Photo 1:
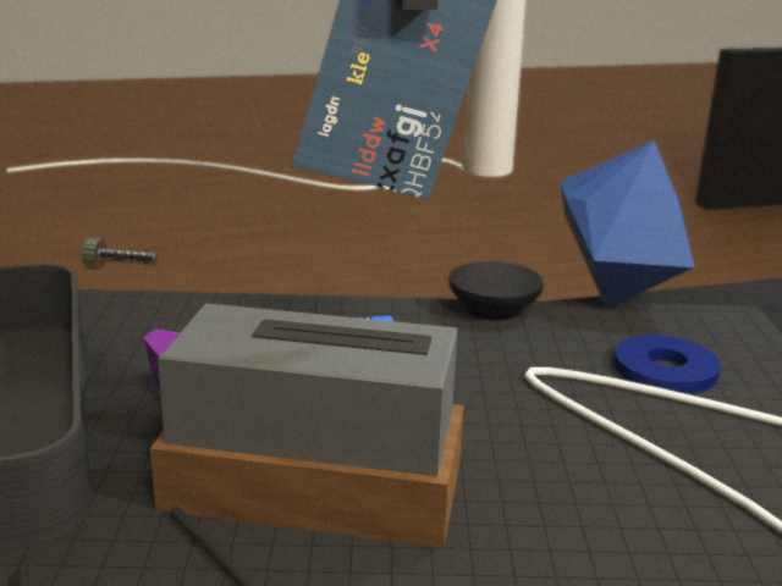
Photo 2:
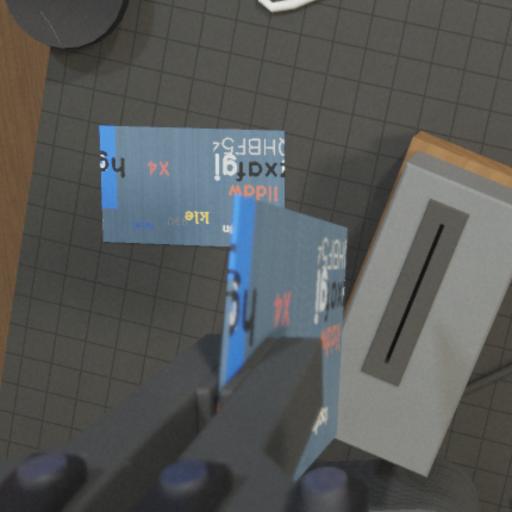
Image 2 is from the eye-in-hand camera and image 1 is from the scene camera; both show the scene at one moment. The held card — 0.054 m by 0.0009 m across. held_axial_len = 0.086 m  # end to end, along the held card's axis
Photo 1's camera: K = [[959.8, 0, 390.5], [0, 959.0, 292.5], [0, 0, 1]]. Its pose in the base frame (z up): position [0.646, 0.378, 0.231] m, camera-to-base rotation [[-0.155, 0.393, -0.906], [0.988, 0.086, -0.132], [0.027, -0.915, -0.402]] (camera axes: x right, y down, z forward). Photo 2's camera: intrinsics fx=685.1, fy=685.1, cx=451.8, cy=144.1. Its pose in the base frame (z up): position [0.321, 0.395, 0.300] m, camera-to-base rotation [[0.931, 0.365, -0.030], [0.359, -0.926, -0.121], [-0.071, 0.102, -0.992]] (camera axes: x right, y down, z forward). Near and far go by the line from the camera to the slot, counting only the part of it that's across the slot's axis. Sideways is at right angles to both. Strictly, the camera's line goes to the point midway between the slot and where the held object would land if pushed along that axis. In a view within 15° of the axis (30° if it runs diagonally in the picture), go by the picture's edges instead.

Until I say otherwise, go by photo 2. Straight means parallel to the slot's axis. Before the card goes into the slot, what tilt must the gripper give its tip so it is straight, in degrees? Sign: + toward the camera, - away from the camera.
+15.2°
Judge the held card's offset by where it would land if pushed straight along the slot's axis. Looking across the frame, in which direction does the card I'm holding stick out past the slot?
To the left.
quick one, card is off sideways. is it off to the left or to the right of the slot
to the left
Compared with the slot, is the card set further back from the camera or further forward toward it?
Further forward
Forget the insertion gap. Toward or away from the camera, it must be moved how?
Away from the camera
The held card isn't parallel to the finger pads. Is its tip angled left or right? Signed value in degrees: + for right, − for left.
-1.4
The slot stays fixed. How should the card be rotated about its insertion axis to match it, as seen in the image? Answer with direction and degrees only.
clockwise 21.4 degrees
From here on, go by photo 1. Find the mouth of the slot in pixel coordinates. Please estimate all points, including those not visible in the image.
(342, 334)
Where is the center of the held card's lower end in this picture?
(361, 182)
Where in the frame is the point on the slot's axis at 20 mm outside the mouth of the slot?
(342, 287)
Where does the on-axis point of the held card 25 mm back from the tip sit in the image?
(381, 119)
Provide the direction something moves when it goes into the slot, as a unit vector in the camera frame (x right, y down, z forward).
[-0.03, 0.92, 0.40]
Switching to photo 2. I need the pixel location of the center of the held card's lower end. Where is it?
(340, 328)
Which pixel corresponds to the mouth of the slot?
(413, 294)
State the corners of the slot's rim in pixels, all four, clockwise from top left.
(439, 225), (444, 227), (388, 362), (384, 360)
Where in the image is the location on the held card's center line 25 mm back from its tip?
(319, 337)
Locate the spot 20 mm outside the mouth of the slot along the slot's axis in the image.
(406, 314)
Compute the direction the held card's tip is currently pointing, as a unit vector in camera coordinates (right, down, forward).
[0.04, 0.18, 0.98]
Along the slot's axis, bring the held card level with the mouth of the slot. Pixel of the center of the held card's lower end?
(378, 269)
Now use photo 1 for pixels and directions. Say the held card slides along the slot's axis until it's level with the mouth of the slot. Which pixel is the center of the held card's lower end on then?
(359, 319)
